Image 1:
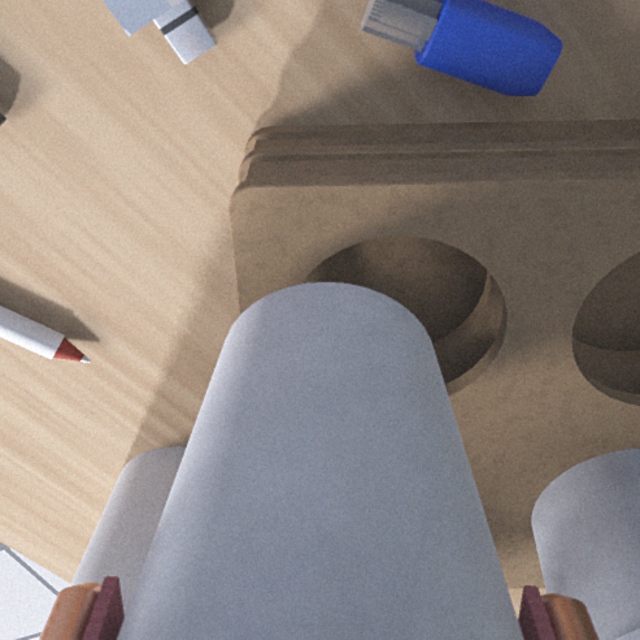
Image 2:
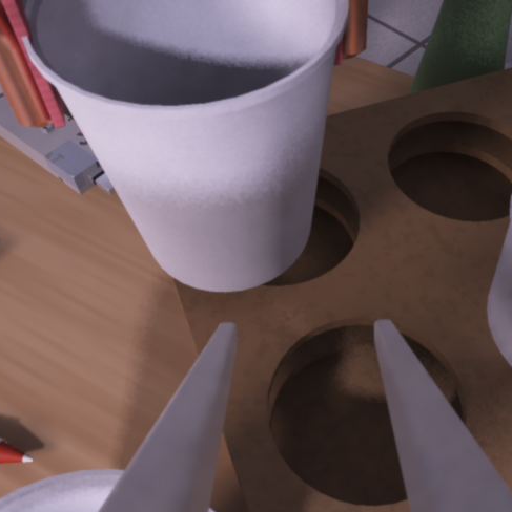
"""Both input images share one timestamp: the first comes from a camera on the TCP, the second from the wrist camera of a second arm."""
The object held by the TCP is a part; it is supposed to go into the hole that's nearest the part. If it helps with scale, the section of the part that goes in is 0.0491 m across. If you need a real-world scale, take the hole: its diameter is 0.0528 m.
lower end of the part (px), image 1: (328, 366)
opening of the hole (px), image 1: (396, 329)
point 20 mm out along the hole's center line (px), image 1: (405, 393)
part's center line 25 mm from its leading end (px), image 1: (325, 463)
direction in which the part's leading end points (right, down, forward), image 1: [0.05, -0.47, 0.88]
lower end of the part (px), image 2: (229, 222)
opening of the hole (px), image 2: (278, 218)
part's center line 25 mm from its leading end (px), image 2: (218, 164)
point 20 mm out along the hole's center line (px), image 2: (275, 174)
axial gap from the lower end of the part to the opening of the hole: 8.9 mm
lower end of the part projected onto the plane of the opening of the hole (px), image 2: (232, 240)
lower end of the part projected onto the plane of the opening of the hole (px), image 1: (328, 340)
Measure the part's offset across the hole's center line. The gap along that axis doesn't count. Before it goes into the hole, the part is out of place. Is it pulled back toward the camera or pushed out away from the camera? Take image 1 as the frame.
Pushed out
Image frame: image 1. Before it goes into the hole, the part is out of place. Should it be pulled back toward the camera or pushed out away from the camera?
Pulled back
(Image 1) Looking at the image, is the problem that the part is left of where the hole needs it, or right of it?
It's left of it.
